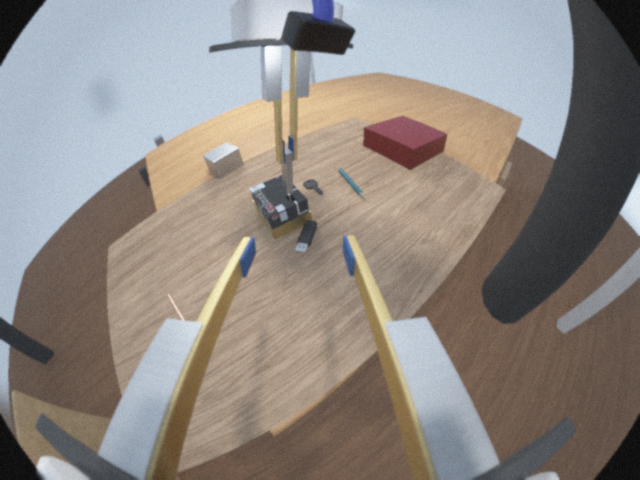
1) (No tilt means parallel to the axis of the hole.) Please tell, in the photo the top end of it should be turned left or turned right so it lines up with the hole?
left
